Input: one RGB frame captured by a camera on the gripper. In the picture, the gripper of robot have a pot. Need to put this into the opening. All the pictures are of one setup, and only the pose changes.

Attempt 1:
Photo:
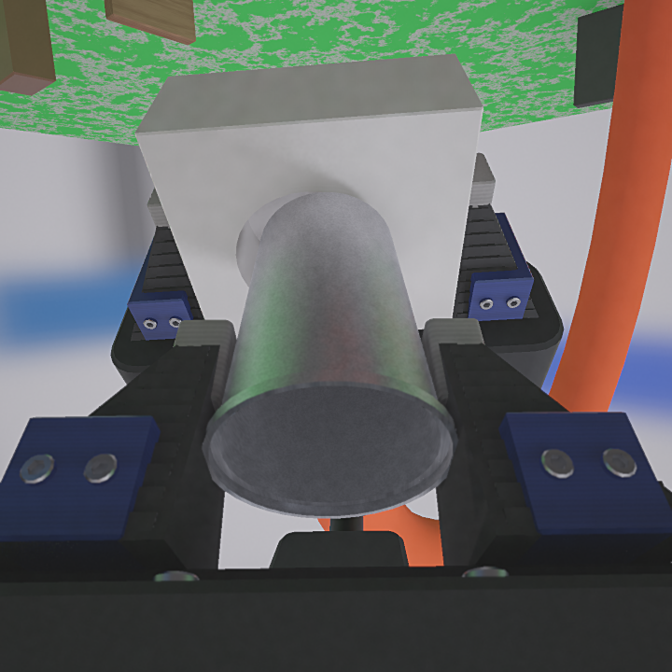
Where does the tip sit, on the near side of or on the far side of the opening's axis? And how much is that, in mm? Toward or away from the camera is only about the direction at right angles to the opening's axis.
Near side, 6.7 mm
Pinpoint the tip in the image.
[326, 252]
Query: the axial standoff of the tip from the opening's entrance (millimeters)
5.0 mm

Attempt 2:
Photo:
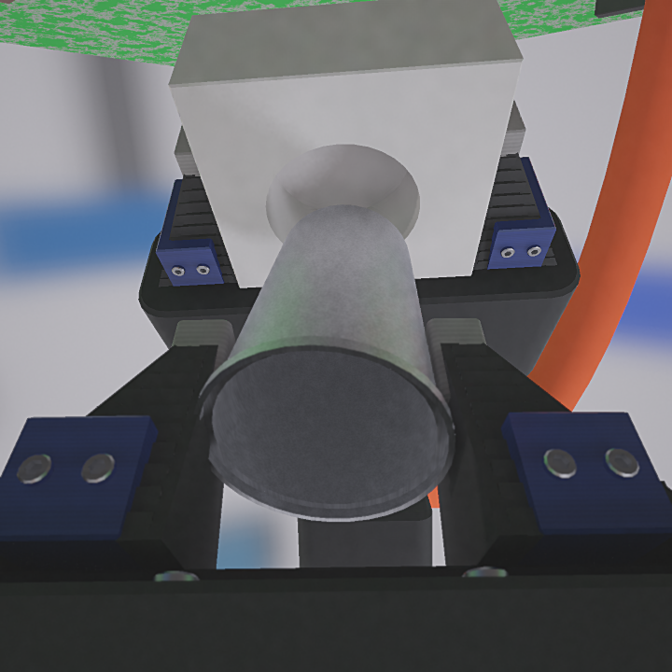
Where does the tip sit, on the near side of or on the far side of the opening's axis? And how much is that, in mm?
Far side, 2.8 mm
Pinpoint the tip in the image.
[345, 266]
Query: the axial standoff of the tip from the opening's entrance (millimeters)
16.9 mm

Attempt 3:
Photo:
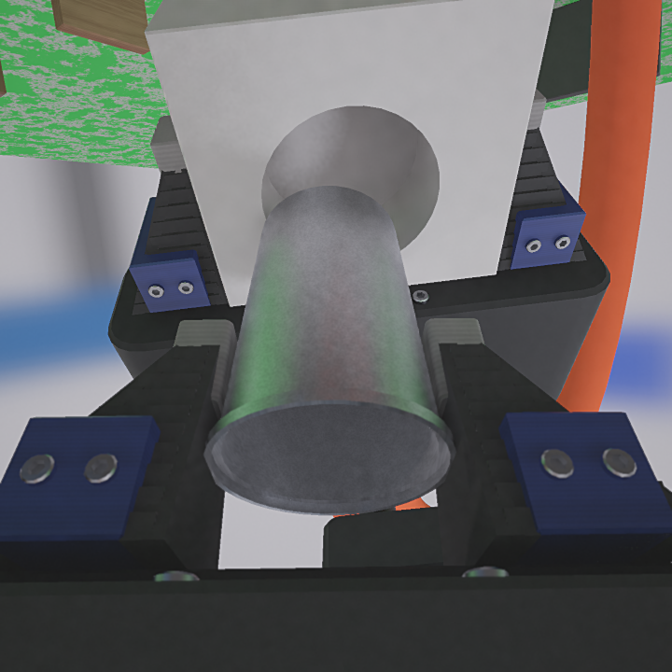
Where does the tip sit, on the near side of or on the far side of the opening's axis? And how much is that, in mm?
Far side, 10.3 mm
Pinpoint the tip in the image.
[328, 245]
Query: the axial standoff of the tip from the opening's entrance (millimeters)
1.8 mm

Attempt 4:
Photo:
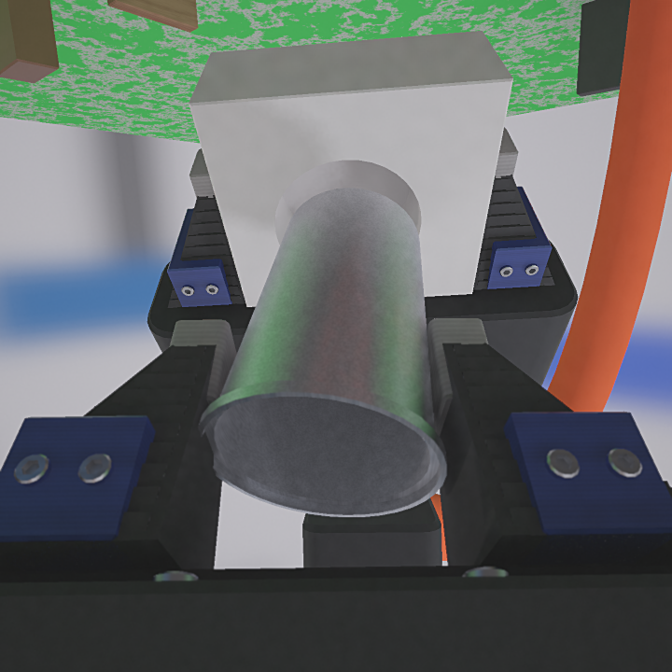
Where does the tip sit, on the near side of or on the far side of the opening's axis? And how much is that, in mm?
Near side, 7.5 mm
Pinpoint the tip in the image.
[352, 247]
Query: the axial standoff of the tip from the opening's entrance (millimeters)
18.6 mm

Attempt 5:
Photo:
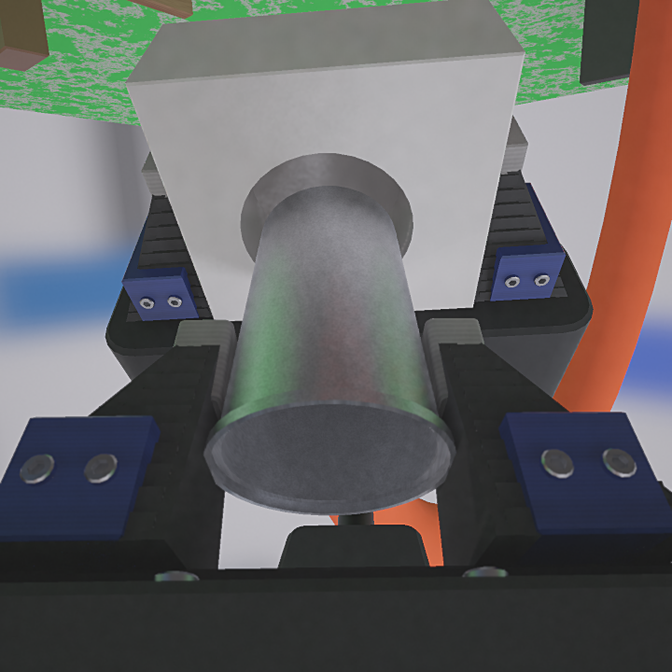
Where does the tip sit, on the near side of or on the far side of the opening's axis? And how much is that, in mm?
Far side, 3.2 mm
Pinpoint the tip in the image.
[328, 245]
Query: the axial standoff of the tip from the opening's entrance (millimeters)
0.4 mm

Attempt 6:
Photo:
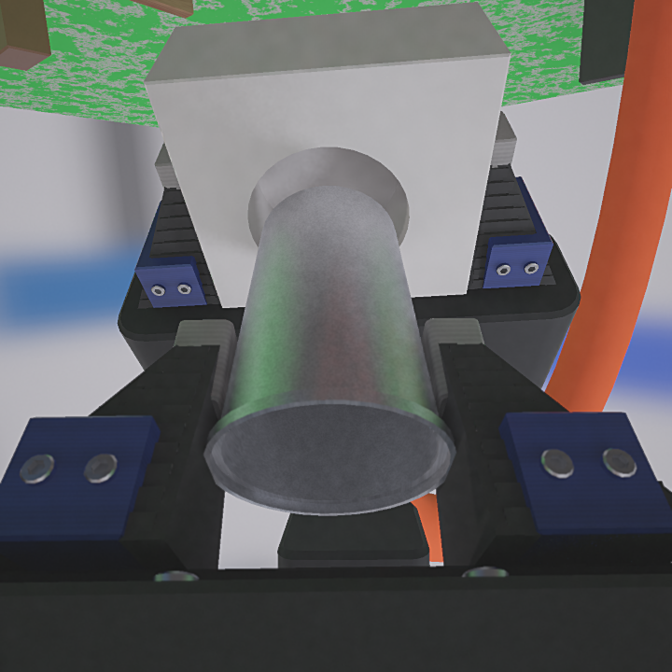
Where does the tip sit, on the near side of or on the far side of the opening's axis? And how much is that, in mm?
0.0 mm
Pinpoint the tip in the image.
[328, 245]
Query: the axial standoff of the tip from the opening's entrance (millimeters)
8.9 mm

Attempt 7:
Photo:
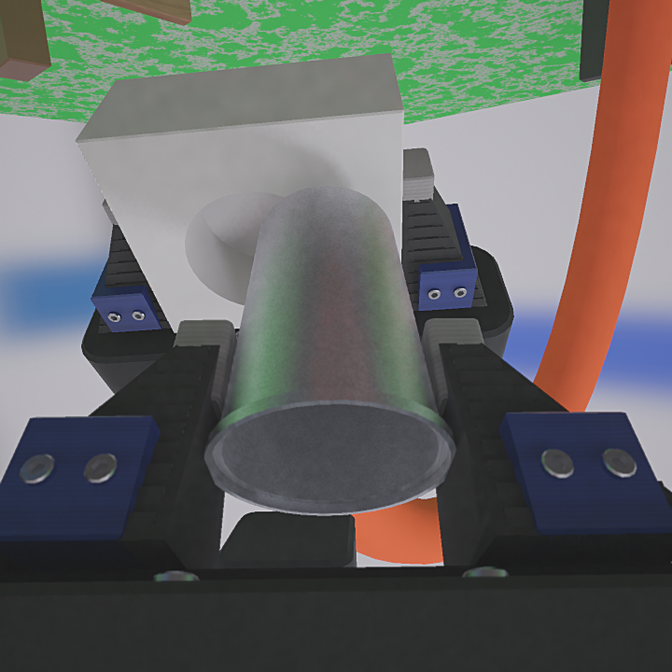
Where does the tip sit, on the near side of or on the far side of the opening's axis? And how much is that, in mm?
Near side, 14.4 mm
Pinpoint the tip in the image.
[326, 245]
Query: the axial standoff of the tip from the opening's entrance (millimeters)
10.5 mm
